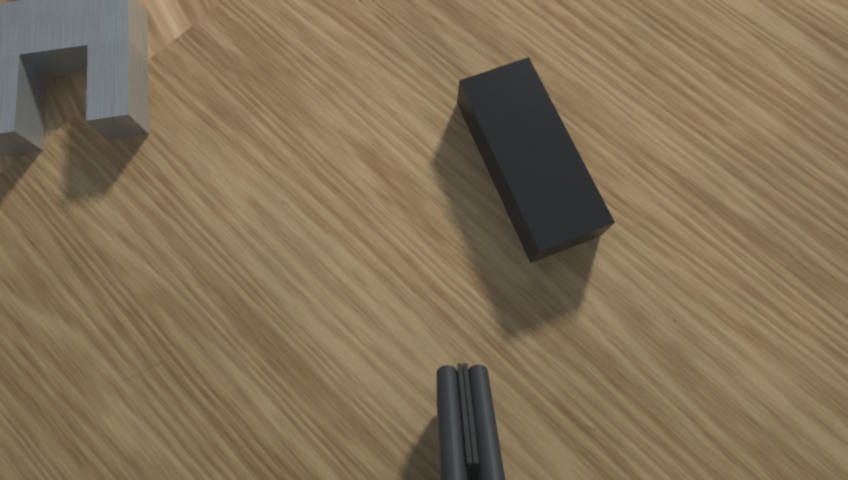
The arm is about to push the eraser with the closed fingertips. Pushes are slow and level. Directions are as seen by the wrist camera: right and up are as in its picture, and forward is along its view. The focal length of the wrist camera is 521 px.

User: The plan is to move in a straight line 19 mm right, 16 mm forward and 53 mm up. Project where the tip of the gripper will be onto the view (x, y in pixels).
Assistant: (521, 184)

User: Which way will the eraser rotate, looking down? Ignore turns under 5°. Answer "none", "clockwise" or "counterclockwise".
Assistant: counterclockwise
